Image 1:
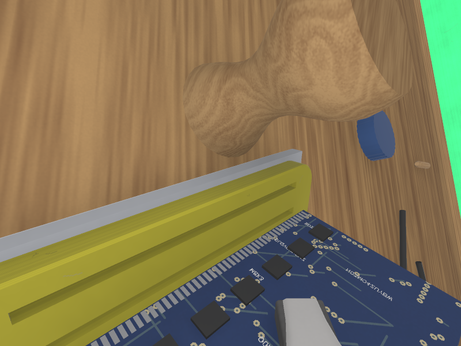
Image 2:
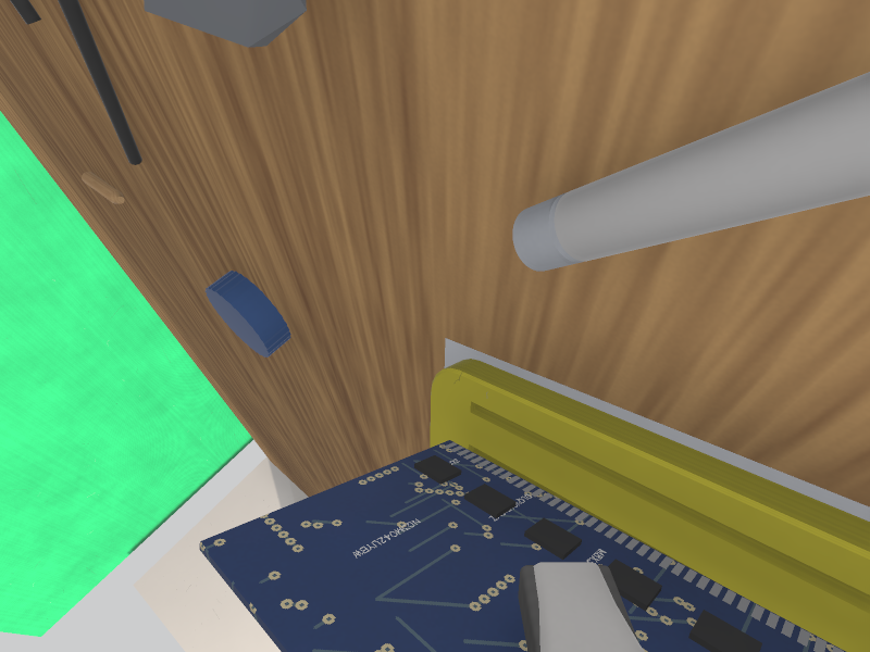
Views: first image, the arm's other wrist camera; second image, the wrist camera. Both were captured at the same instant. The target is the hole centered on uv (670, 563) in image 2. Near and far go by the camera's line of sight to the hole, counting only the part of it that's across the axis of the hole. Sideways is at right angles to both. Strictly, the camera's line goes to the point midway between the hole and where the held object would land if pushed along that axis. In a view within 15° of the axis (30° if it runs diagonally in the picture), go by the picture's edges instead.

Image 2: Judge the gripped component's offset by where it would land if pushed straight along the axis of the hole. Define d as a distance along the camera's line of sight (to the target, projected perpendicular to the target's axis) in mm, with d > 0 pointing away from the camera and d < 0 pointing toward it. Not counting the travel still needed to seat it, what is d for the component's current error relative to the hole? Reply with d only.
-1.1
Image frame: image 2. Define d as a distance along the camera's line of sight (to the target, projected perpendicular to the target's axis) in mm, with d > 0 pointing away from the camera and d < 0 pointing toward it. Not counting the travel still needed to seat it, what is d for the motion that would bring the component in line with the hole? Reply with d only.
1.1
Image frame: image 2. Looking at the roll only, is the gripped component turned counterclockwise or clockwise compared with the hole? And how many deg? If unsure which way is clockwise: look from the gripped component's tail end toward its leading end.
1 degree counterclockwise
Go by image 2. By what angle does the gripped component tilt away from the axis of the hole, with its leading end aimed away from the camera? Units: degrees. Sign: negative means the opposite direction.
9
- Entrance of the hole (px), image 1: (208, 258)
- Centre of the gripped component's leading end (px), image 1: (223, 260)
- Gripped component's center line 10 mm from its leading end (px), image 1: (245, 280)
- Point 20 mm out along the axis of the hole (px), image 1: (256, 293)
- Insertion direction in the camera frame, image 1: [-0.70, -0.27, 0.67]
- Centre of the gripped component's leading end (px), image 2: (643, 546)
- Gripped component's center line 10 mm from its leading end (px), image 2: (620, 571)
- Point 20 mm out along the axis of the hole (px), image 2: (620, 637)
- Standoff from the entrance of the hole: 2.1 mm
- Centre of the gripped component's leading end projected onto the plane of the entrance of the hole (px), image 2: (648, 540)
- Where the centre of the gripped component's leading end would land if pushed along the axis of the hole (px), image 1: (219, 257)
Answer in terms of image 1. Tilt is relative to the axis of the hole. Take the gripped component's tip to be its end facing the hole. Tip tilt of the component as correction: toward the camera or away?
As correction, the tip should be tilted 7° away from the camera.
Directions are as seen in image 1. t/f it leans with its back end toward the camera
false
